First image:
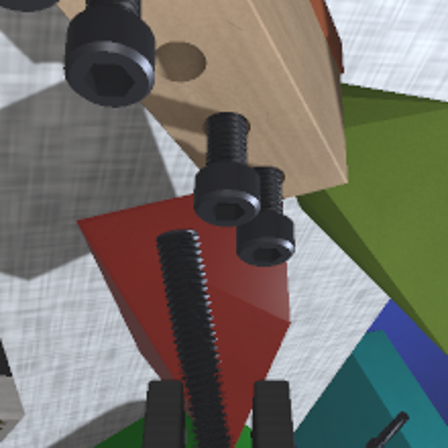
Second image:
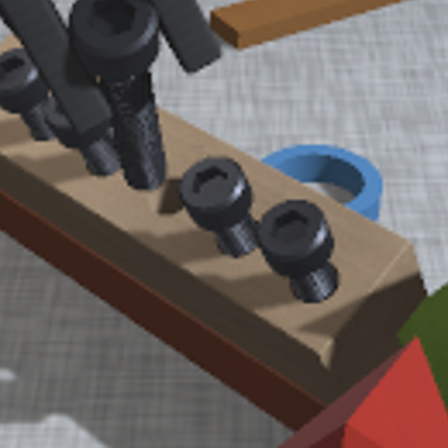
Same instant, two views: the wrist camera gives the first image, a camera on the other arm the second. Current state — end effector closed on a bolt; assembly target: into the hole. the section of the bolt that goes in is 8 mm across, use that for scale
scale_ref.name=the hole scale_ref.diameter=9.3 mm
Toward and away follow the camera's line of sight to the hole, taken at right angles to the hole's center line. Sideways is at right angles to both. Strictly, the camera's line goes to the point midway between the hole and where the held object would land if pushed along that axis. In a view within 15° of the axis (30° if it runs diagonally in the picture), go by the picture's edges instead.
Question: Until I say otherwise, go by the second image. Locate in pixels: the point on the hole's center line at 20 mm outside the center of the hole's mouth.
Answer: (134, 136)
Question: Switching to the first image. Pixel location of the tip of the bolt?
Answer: (176, 235)
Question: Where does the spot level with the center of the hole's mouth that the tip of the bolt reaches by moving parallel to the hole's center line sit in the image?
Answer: (179, 116)
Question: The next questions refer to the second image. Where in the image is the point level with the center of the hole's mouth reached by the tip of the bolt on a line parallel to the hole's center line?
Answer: (191, 247)
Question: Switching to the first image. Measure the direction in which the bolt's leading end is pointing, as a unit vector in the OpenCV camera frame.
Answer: [-0.18, -0.98, 0.06]
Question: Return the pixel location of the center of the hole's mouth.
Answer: (179, 62)
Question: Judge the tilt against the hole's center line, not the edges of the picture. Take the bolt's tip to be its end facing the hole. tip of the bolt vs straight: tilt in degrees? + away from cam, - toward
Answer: -13°
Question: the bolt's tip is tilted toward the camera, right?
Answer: yes
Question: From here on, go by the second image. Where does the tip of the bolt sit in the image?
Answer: (145, 172)
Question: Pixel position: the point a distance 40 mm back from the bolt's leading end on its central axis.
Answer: (117, 43)
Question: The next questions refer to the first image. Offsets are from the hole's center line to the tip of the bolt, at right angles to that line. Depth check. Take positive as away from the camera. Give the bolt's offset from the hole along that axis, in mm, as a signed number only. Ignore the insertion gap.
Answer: +13.8
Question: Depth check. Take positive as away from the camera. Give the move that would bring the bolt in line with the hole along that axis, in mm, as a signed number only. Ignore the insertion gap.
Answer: -13.8
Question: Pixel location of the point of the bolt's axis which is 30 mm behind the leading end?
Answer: (205, 401)
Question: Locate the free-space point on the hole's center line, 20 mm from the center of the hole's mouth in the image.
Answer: (176, 163)
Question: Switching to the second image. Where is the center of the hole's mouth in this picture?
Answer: (170, 196)
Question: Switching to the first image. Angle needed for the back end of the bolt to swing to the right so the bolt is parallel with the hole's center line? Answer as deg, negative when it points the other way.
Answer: -11
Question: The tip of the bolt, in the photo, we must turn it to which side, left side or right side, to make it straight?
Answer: right
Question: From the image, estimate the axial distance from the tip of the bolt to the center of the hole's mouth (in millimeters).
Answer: 25.3 mm
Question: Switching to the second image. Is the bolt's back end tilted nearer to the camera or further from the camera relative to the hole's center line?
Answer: nearer
